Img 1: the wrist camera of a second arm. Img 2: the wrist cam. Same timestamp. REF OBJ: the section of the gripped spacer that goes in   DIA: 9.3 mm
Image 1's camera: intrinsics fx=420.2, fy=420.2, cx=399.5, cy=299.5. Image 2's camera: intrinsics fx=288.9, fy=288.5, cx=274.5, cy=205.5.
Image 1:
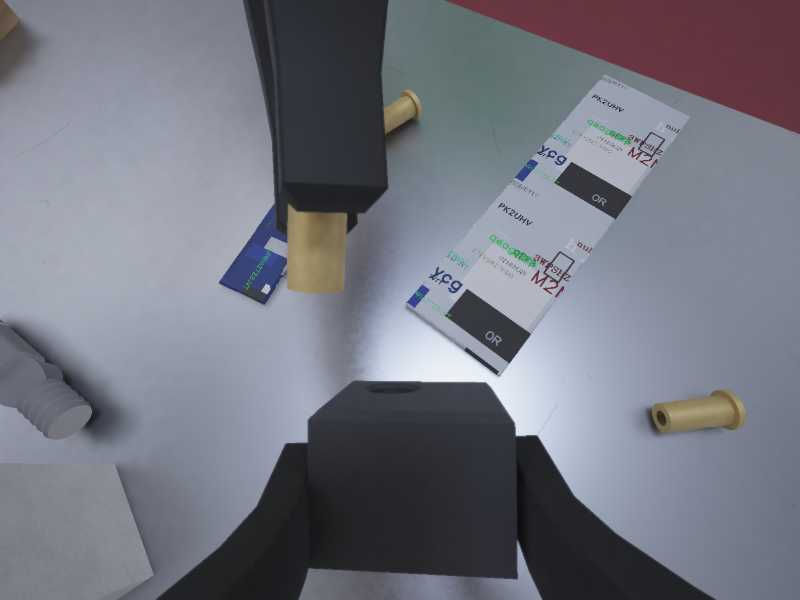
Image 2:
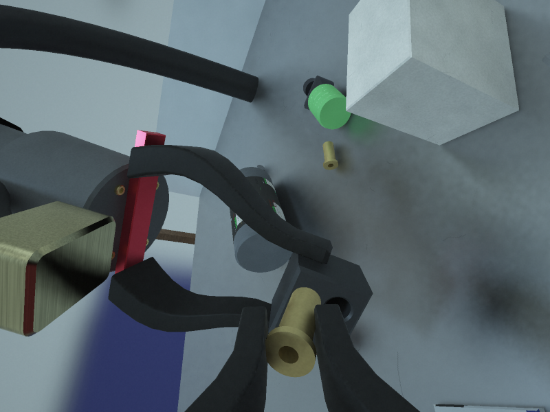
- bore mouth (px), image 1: (392,387)
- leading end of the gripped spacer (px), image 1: (315,288)
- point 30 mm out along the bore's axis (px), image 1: (391,243)
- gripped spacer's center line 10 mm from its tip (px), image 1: (317,227)
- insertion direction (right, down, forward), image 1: [0.01, 1.00, -0.02]
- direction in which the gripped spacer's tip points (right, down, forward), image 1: [-0.07, 0.98, 0.19]
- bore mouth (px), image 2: (337,310)
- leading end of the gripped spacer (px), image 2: (305,300)
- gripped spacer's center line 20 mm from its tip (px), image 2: (290,347)
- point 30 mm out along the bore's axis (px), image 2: (353,373)
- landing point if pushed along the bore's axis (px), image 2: (303,270)
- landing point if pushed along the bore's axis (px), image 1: (316,407)
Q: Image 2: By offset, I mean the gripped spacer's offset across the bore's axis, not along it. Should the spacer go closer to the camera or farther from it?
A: Farther
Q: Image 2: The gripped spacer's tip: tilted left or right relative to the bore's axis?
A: right
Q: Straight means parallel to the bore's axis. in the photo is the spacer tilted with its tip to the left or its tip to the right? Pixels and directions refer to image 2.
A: right
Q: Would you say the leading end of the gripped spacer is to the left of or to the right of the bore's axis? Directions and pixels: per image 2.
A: left
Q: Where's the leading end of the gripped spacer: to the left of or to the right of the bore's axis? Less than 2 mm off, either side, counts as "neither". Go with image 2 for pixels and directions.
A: left
